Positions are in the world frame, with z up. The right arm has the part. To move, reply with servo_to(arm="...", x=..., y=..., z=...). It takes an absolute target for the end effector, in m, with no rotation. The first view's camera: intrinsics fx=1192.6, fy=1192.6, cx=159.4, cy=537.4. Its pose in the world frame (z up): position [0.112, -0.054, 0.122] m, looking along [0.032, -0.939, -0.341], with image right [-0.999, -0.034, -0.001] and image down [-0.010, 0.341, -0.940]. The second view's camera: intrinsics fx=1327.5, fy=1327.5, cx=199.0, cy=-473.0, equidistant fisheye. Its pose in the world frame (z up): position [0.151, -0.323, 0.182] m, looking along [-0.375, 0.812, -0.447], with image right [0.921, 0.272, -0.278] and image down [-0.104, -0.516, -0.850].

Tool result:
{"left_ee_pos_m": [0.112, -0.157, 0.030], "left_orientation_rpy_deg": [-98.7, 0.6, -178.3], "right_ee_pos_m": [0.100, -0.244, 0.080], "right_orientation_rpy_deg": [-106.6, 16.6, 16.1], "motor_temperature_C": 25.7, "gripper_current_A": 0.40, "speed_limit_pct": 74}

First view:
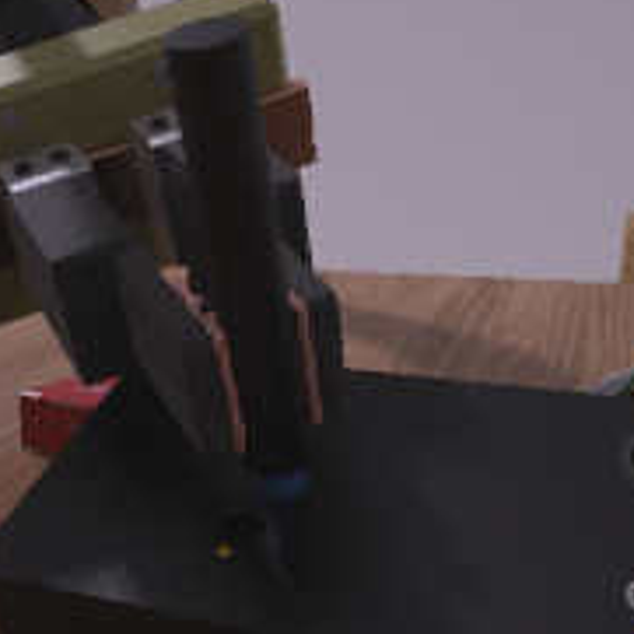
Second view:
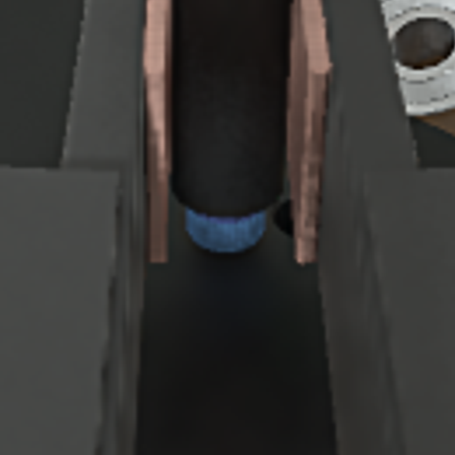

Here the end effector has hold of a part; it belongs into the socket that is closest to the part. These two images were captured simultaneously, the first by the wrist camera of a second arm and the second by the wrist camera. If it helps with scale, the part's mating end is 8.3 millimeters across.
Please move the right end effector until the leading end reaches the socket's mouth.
servo_to(arm="right", x=0.107, y=-0.238, z=0.075)
